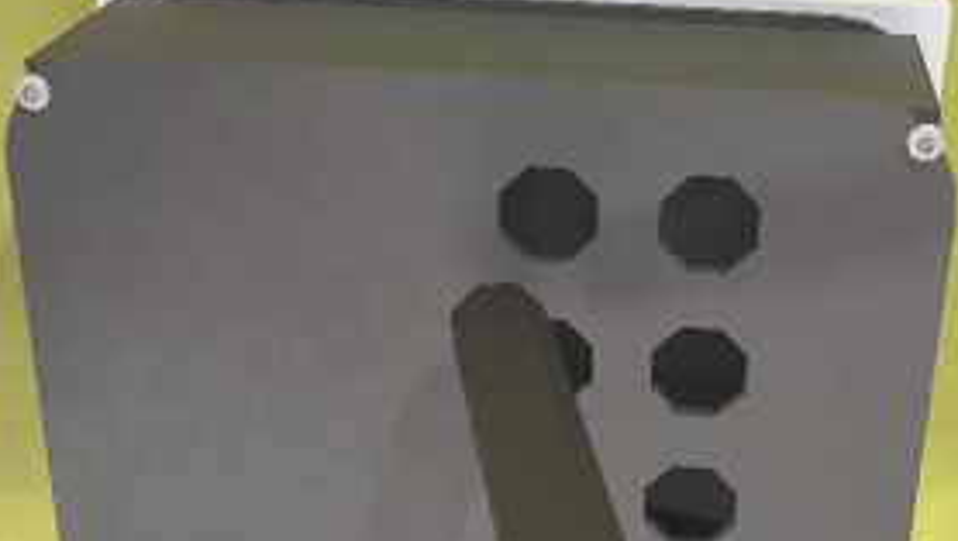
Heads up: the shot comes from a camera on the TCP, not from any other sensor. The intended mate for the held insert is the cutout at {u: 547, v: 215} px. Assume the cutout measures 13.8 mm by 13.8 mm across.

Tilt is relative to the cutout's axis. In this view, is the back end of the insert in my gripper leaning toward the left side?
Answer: No

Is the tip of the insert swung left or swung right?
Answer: It's swung left.

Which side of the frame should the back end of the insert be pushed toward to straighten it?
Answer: Left

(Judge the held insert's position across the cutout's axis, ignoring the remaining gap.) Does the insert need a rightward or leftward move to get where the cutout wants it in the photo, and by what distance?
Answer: Rightward, 1.9 mm

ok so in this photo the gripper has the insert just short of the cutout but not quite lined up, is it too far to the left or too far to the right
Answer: too far to the left

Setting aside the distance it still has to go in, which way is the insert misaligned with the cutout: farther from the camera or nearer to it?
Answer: Farther

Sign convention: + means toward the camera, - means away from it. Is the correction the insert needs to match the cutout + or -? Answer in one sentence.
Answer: The correction is +.

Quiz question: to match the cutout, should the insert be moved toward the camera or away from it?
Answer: Toward it
